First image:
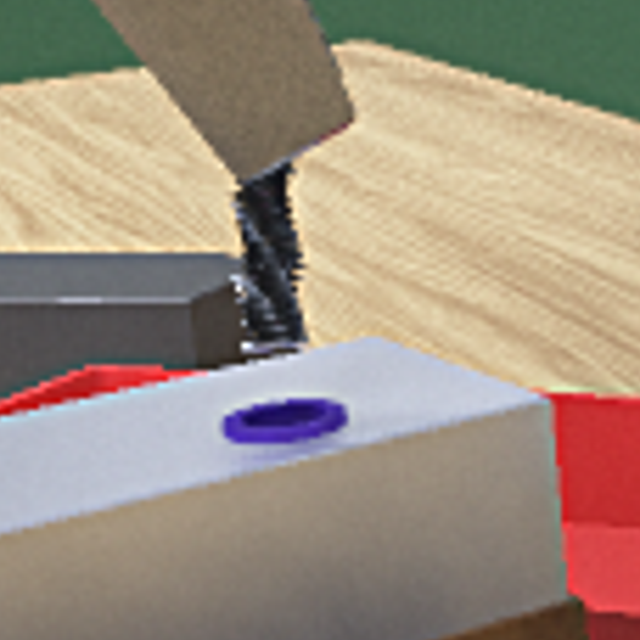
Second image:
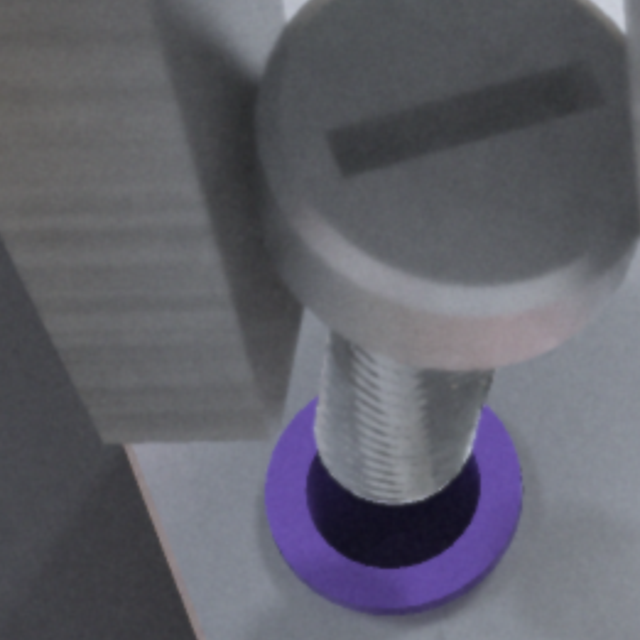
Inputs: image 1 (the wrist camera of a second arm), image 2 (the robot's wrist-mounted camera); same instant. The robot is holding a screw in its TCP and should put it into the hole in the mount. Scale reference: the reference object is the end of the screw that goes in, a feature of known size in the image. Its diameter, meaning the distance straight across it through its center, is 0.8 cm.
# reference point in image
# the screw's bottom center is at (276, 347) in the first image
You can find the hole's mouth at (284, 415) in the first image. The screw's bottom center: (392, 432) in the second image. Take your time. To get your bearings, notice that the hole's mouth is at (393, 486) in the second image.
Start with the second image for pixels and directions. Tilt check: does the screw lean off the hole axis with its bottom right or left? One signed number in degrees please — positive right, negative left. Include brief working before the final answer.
Bottom at (392, 432)
30 mm back along its center line: (456, 165)
If it were straight, that would be at (319, 136)
The difference has a component of 125.0 px right
At about 26.4 px/mm, that's 125.0 / 26.4 = 4.7 mm
Its tail end leans asin(4.7 / 30) = 9° that way, so its bottom points left
Answer: -9
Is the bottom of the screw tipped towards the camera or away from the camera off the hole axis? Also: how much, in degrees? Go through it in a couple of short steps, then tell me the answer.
Bottom at (392, 432)
30 mm back along its center line: (456, 165)
If it were straight, that would be at (319, 136)
The difference has a component of 52.2 px towards the camera
At about 23.04 px/mm, that's 52.2 / 23.04 = 2.3 mm
Its tail end leans asin(2.3 / 30) = 4° that way, so its bottom points away from the camera
Answer: away, 4°
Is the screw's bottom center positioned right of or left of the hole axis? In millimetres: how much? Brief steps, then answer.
Bottom at (392, 432), hole at (393, 486)
Gap along the axis ≈ 7.7 mm
Pushed straight in, it lands at (406, 486)
Its miss has a component of 12.2 px right
Scale that way ≈ 19.0 px/mm
Offset = 12.2 / 19.0 = 0.6 mm
Answer: right, 0.6 mm
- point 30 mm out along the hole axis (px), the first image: (253, 146)
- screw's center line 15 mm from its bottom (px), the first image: (265, 210)
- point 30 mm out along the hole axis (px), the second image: (326, 228)
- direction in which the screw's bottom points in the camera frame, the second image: [-0.24, 0.34, 0.91]
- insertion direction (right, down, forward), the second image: [-0.07, 0.38, 0.92]
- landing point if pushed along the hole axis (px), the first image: (284, 414)
